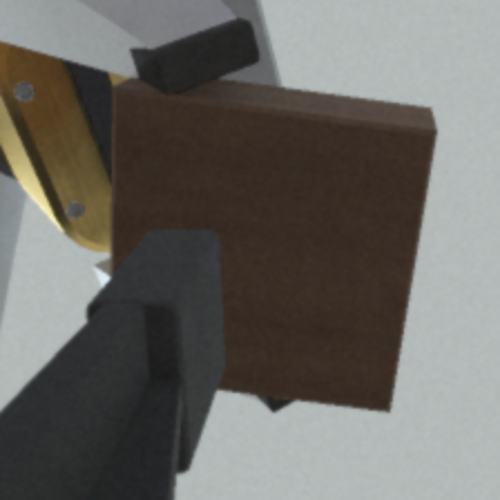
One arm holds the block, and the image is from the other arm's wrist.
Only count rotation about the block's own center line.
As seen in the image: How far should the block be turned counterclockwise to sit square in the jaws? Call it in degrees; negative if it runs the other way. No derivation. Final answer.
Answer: 19

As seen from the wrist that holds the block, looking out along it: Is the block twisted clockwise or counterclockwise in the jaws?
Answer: counterclockwise
